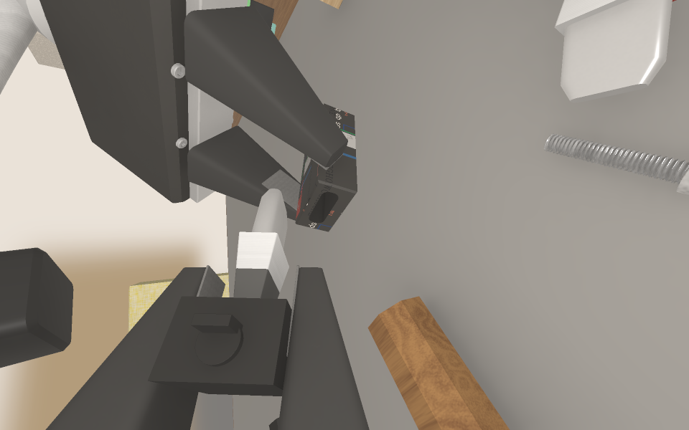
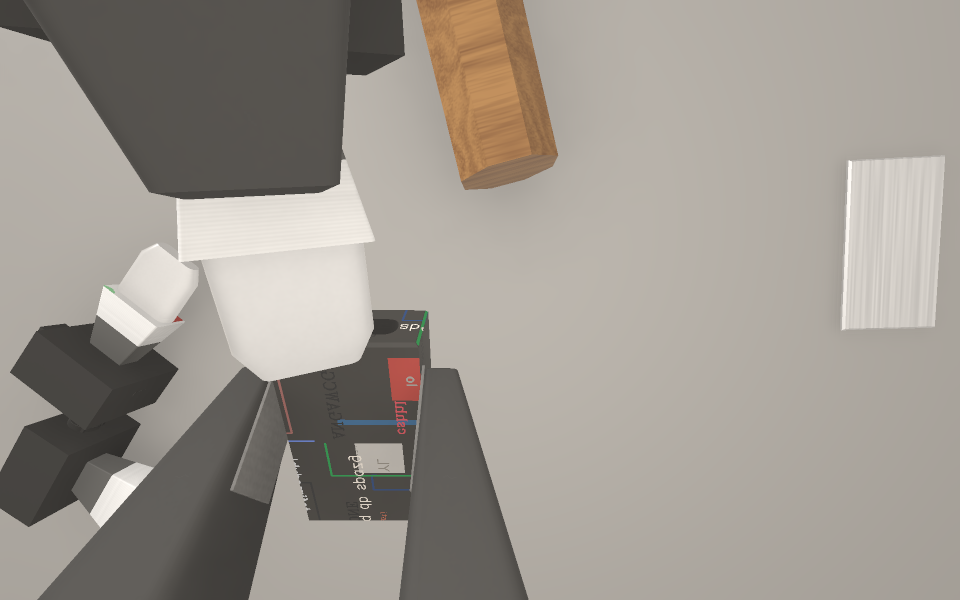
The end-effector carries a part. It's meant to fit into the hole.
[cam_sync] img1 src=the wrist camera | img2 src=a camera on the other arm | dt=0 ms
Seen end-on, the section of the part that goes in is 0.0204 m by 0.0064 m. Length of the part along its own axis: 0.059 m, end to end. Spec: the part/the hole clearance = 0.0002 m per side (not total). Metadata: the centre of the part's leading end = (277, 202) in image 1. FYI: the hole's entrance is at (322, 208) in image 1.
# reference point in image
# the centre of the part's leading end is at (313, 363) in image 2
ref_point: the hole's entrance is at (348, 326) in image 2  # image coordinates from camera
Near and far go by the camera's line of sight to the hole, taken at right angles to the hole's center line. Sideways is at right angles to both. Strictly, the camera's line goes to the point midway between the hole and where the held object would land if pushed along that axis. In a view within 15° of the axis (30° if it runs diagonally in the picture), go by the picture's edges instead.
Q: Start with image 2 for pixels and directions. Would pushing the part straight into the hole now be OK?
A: No. Twist the part 24 deg clockwise, as seen from its rear end. Shift the part 7 mm right and 16 mm away from the camera. Then push it straight in.
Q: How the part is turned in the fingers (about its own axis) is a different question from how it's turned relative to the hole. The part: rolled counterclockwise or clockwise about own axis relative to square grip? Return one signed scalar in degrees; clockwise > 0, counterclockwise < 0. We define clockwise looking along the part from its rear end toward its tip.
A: 0
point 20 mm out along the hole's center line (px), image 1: (320, 252)
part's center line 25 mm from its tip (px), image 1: (264, 262)
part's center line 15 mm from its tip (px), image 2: (294, 278)
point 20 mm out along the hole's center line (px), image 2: (334, 231)
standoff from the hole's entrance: 3 mm
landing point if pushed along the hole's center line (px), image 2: (315, 377)
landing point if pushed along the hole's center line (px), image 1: (278, 197)
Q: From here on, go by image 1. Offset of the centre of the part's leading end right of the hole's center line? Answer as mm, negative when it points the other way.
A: -17
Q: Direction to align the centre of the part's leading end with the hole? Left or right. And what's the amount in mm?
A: right, 17 mm
